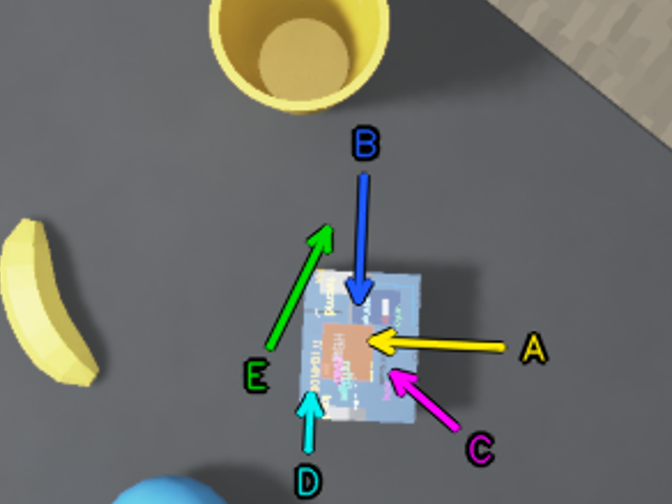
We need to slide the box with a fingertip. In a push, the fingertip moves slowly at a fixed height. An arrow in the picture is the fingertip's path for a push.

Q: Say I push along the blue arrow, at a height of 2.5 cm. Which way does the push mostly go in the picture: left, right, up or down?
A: down

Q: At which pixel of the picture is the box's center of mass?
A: [358, 343]

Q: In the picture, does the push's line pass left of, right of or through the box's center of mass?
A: Through it

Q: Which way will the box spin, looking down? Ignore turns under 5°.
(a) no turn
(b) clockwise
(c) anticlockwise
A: a
